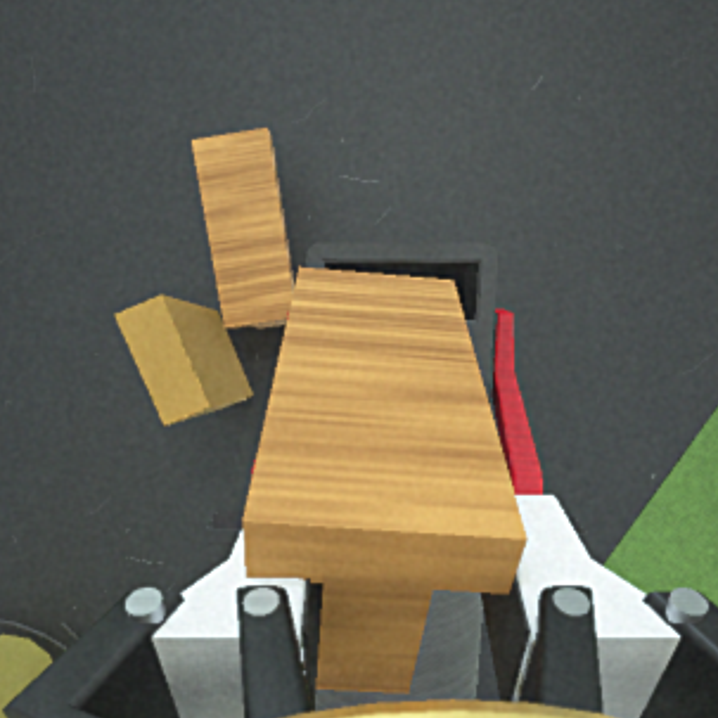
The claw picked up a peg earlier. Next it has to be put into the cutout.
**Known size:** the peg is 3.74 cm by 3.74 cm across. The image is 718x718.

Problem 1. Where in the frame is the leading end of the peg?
(369, 344)
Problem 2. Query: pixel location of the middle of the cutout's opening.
(399, 341)
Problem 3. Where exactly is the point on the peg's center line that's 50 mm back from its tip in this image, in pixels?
(371, 461)
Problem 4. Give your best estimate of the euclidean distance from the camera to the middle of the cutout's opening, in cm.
17.9 cm
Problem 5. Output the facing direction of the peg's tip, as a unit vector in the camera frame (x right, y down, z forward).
[0.00, -0.63, 0.78]
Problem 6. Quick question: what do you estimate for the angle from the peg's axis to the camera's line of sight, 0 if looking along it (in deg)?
26.9 degrees
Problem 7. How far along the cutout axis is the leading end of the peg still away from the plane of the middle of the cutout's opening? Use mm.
Can't tell exactly from nearly end-on: about 0 to 19 mm. A look from the side would help.
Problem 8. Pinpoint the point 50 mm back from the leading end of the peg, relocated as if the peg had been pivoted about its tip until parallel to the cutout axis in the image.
(363, 368)
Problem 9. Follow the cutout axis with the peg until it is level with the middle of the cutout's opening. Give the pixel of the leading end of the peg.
(370, 340)
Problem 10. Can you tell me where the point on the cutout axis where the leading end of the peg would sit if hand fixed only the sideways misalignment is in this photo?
(401, 345)
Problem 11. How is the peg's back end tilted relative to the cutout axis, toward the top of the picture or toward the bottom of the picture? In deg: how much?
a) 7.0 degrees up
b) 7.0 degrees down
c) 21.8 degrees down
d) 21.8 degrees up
c
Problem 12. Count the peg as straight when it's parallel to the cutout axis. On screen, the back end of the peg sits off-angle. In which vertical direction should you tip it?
Up
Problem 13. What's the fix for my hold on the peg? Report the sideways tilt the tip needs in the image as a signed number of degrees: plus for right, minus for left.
1.5°
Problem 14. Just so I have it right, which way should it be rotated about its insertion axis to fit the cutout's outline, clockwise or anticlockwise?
Anticlockwise
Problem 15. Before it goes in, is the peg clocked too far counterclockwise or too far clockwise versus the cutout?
clockwise
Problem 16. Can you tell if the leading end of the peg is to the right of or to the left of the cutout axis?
left
